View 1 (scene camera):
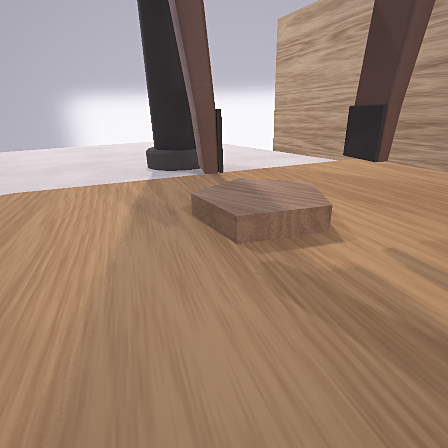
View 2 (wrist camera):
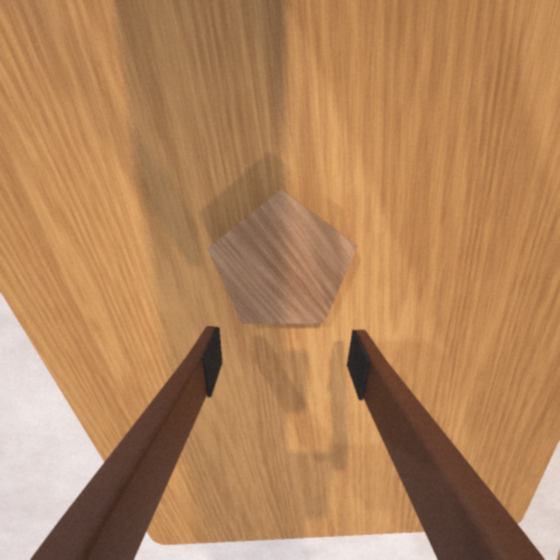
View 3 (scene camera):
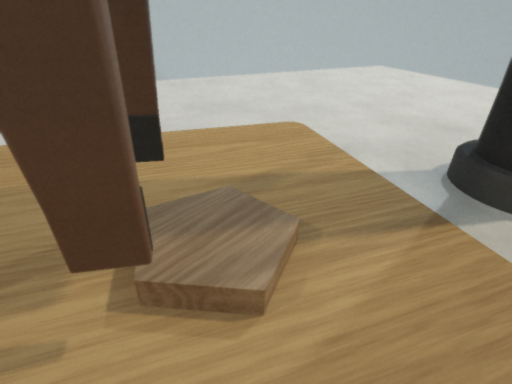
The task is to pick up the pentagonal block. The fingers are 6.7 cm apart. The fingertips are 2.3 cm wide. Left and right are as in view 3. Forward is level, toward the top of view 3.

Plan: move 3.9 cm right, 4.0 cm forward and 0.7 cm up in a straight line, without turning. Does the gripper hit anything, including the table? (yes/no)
no
